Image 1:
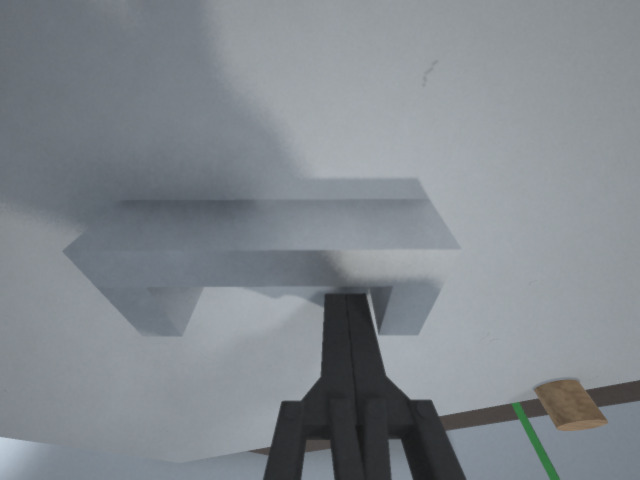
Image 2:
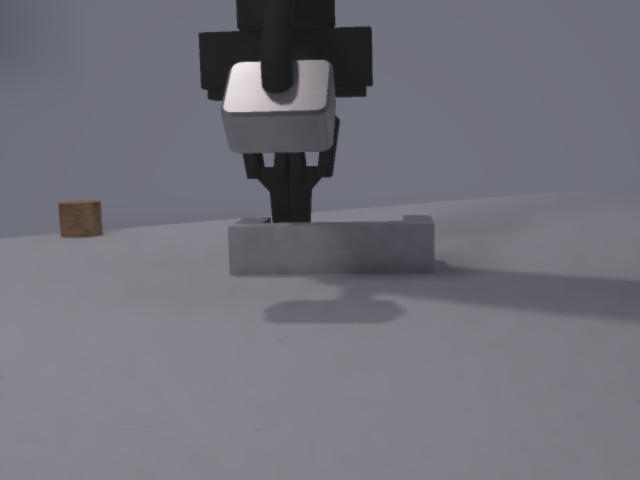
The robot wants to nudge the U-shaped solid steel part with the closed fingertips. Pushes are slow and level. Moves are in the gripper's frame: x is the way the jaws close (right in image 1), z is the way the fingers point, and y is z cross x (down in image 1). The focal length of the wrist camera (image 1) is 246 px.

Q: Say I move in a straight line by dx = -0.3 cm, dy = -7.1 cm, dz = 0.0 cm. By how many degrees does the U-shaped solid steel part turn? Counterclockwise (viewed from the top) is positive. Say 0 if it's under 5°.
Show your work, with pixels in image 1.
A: The push goes from (344, 306) to (344, 164).
In image 1, it goes mostly up.
The center of mass is at (275, 258). Projected to the push's height, it's at (278, 244).
The push's line passes right of the center of mass.
Pushing up, right of the center of mass, turns it counterclockwise.
Answer: 33

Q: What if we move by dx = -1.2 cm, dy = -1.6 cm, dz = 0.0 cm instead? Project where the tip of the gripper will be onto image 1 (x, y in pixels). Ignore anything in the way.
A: (318, 284)

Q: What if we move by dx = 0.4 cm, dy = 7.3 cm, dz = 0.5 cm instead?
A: (345, 361)
